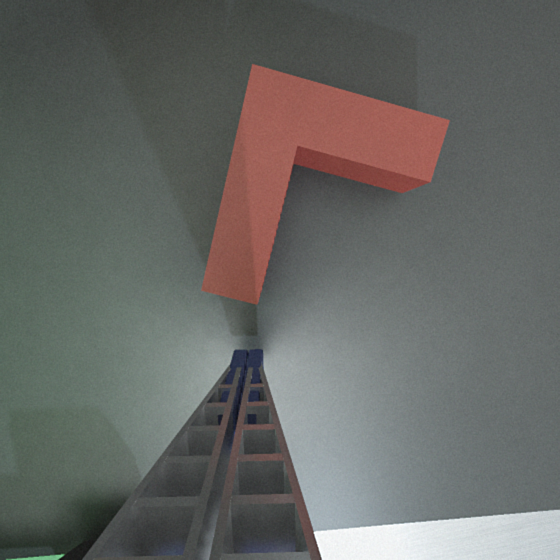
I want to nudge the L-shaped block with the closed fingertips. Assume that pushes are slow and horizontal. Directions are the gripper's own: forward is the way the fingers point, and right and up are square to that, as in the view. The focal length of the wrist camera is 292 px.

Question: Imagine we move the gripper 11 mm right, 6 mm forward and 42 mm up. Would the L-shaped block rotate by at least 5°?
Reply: No.

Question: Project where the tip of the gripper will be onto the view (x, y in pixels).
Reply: (273, 264)

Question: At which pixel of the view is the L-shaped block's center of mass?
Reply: (297, 176)
